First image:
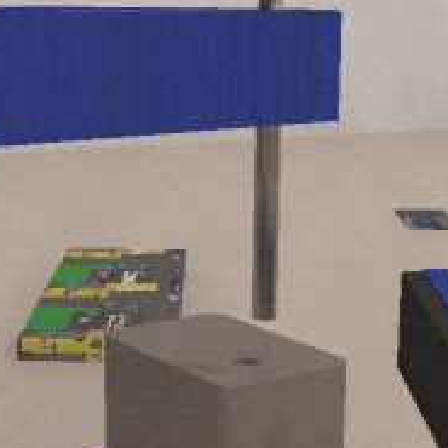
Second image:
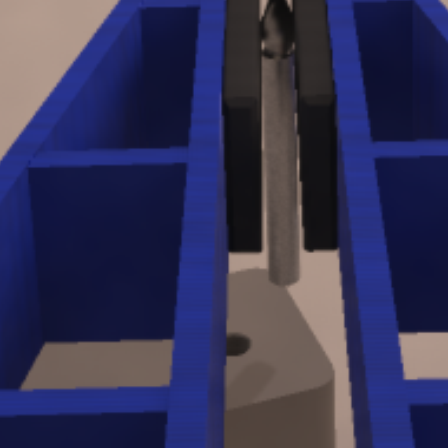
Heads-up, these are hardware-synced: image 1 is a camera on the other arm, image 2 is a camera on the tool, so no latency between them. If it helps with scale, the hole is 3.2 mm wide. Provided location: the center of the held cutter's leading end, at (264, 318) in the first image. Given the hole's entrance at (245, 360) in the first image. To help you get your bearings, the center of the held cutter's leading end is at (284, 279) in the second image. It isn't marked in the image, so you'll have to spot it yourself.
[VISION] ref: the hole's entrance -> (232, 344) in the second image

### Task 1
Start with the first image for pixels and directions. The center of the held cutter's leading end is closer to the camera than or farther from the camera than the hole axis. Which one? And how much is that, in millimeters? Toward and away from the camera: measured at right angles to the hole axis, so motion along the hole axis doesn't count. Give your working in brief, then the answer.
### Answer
The first image: bottom at (264, 318), hole at (245, 360)
The second image: bottom at (284, 279), hole at (232, 344)
Let g be the gap along the axis, d the offset away from the first image's camera, and s the offset to the right in the first image
s ≈ 2.1 mm
In the first image it looks 5.1 mm out along the axis: 0.96 g + 0.29 d = 5.1
In the second image it looks 5.1 mm across the axis (right is positive): -0.92 d + 0.38 s = 5.1
Solving: g = 6.7 mm, d = -4.7 mm
Answer: 4.7 mm closer

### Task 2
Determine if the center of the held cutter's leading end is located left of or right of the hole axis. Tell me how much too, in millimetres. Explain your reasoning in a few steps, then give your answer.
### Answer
Bottom at (264, 318), hole at (245, 360)
Gap along the axis ≈ 6.7 mm
Pushed straight in, it lands at (263, 372)
Its miss has a component of 17.6 px right
Scale that way ≈ 8.28 px/mm
Offset = 17.6 / 8.28 = 2.1 mm
Answer: 2.1 mm right

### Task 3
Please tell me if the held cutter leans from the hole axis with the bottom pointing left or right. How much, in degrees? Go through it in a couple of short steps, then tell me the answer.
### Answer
Bottom at (264, 318)
20 mm back along its center line: (267, 150)
If it were straight, that would be at (267, 150)
The difference has a component of 0.0 px left
At about 8.72 px/mm, that's 0.0 / 8.72 = 0.0 mm
Its top leans asin(0.0 / 20) = 0° that way
Answer: 0°

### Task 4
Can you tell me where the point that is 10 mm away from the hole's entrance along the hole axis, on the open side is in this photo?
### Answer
(247, 282)

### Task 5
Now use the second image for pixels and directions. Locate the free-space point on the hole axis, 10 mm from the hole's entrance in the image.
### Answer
(228, 252)

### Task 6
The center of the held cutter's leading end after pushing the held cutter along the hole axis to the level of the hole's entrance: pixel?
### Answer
(286, 340)
